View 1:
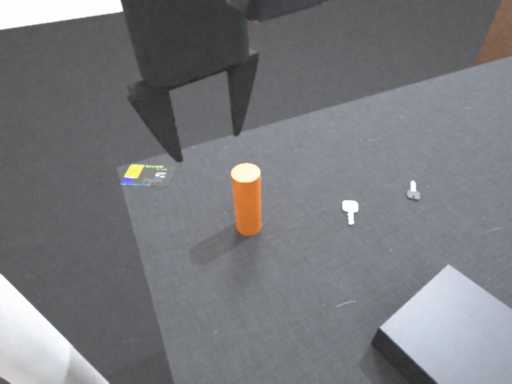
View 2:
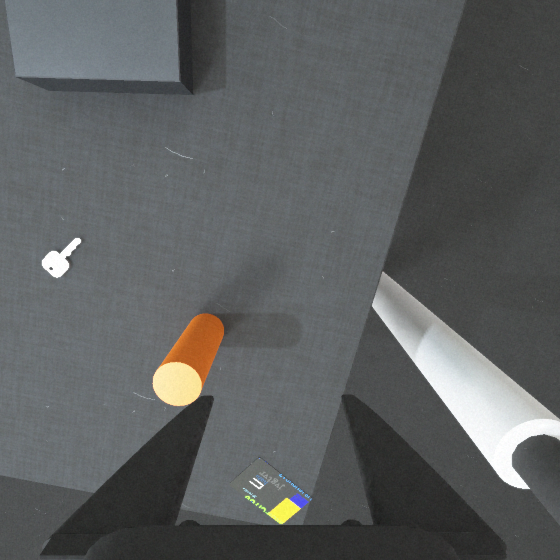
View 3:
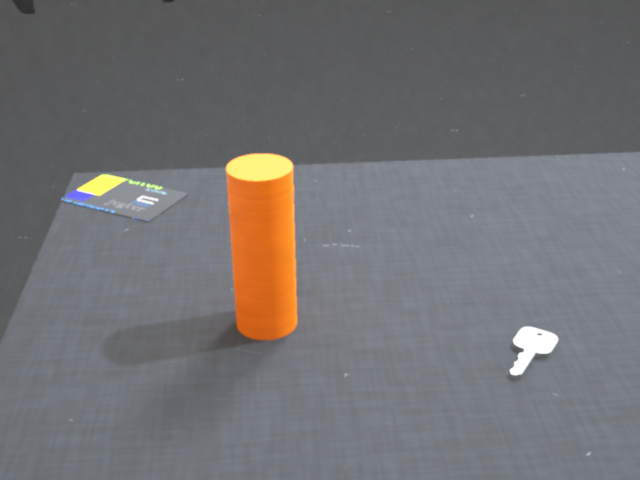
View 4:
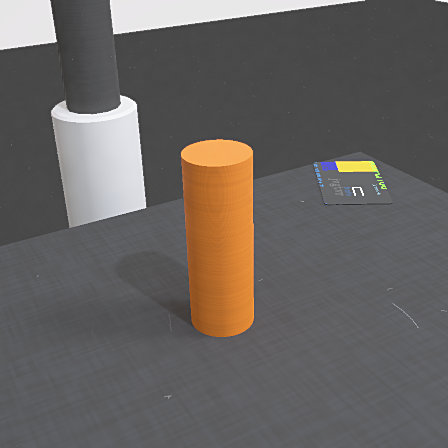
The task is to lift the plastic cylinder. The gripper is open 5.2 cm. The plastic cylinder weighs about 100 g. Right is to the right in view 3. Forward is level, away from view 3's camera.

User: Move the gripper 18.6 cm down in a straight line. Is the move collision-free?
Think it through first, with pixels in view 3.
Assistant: Path of the gripper's tip: [100, 7] to [147, 367]
Height above the table: 21.2 cm to 2.6 cm
Nothing is in the way.
Answer: Yes.
